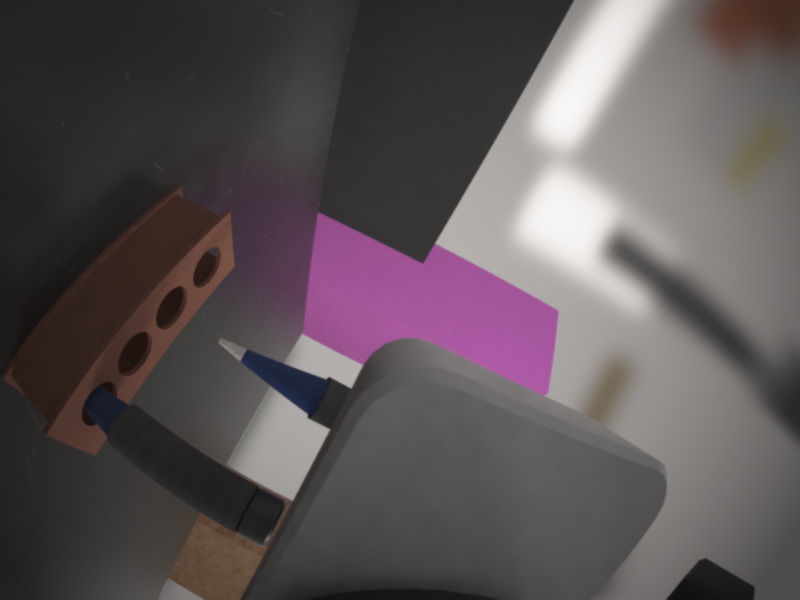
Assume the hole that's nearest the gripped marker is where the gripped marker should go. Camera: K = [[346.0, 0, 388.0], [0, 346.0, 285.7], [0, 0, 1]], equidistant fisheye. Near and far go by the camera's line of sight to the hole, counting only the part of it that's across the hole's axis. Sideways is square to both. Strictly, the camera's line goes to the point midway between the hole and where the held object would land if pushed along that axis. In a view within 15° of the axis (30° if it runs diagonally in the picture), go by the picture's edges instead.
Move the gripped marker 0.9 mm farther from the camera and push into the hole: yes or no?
No. Tilt the gripped marker's rear end 12° closer to the camera, pivoting on its leading end. Then make that move, and slide it straight in.
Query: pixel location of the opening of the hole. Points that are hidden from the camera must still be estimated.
x=172, y=308
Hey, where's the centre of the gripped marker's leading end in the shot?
x=219, y=340
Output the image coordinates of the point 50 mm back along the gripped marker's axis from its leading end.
x=330, y=403
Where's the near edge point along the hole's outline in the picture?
x=161, y=301
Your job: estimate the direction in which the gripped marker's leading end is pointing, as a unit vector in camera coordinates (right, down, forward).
[-0.83, -0.52, -0.19]
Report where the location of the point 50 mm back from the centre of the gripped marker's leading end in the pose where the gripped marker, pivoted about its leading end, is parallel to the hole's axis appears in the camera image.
x=333, y=404
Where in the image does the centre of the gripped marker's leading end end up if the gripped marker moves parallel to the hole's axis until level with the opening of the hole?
x=170, y=308
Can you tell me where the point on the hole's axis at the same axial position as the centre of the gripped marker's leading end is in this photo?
x=220, y=339
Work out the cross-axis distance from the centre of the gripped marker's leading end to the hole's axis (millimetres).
0.9 mm
